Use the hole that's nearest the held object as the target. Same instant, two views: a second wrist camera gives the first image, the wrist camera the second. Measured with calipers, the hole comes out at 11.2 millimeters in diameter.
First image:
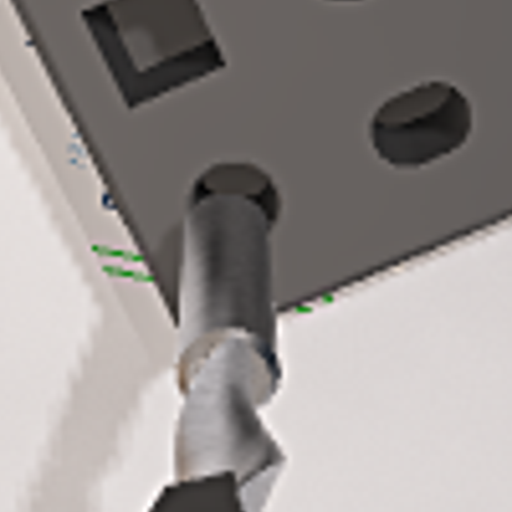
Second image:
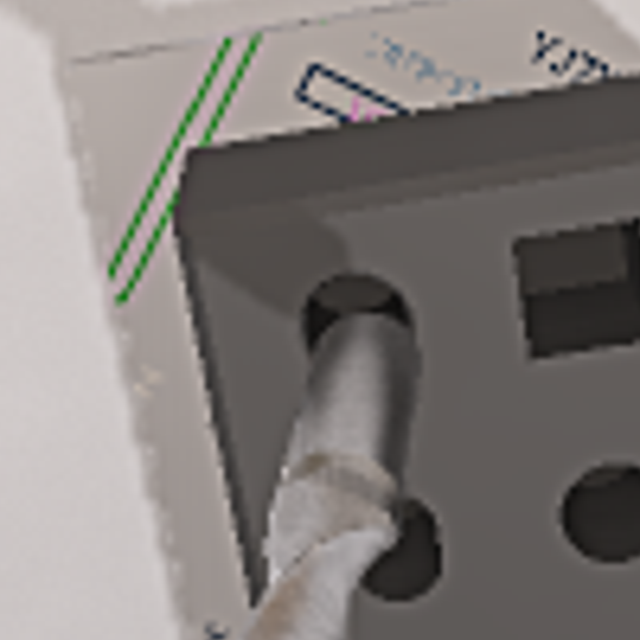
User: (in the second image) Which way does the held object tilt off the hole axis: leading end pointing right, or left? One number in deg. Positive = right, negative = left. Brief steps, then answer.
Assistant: Leading end at (368, 359)
50 mm back along its center line: (319, 601)
If it were straight, that would be at (390, 608)
The difference has a component of 69.7 px left
At about 13.51 px/mm, that's 69.7 / 13.51 = 5.2 mm
Its back end leans asin(5.2 / 50) = 6° that way, so its leading end points right
Answer: 6
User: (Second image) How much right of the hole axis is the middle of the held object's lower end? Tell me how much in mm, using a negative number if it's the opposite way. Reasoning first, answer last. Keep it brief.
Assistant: Leading end at (368, 359), hole at (356, 327)
Gap along the axis ≈ 11.0 mm
Pushed straight in, it lands at (365, 320)
Its miss has a component of 9.6 px right
Scale that way ≈ 9.66 px/mm
Offset = 9.6 / 9.66 = 1.0 mm
Answer: 1.0
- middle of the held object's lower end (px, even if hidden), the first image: (225, 229)
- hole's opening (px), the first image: (234, 206)
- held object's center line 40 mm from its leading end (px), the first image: (229, 405)
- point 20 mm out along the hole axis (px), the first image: (234, 261)
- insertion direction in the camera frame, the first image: [-0.01, -0.32, 0.95]
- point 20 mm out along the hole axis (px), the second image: (361, 403)
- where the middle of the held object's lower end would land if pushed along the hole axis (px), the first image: (226, 201)
